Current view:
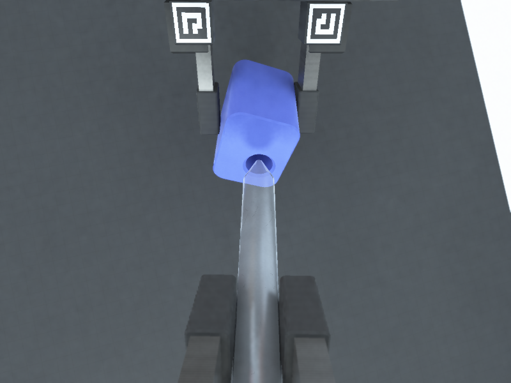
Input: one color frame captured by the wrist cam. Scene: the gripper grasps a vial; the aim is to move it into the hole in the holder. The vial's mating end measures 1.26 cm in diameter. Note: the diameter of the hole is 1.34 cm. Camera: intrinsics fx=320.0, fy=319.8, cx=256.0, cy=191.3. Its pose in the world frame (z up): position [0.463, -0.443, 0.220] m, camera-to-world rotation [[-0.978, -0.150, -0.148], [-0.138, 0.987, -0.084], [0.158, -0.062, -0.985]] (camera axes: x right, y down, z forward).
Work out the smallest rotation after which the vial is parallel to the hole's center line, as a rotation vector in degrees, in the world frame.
[-2, 0, 0]

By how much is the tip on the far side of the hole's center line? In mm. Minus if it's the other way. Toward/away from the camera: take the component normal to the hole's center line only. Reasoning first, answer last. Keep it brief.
Tip at (258, 162), hole at (259, 166)
Gap along the axis ≈ 11.6 mm
Pushed straight in, it lands at (259, 145)
Its miss has a component of 21.2 px towards the camera
Scale that way ≈ 1.58 px/mm
Offset = 21.2 / 1.58 = 13.4 mm
=> -13.4

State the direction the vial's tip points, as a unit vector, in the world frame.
[0.00, -0.77, -0.63]

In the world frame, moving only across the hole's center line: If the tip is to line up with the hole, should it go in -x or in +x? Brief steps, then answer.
Move right ≈ 0.1 mm, along [-0.98, -0.12, 0.16]
Move away from the camera ≈ 13.4 mm, along [-0.21, 0.59, -0.78]
x: 0.1 × -0.98 + 13.4 × -0.21 = -2.9 mm
=> -x

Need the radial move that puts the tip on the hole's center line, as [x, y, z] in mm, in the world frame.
[-2.8, 7.9, -10.5]

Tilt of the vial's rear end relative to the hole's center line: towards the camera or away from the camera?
Towards

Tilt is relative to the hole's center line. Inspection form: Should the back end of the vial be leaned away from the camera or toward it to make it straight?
The back end should be leaned 2° away from the camera.

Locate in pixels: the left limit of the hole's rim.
(245, 166)

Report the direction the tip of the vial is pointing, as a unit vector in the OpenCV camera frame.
[0.01, -0.73, 0.69]

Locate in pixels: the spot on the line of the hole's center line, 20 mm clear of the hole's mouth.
(258, 197)

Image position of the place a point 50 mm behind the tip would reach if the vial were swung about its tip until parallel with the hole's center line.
(257, 267)

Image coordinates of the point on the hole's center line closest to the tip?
(258, 183)
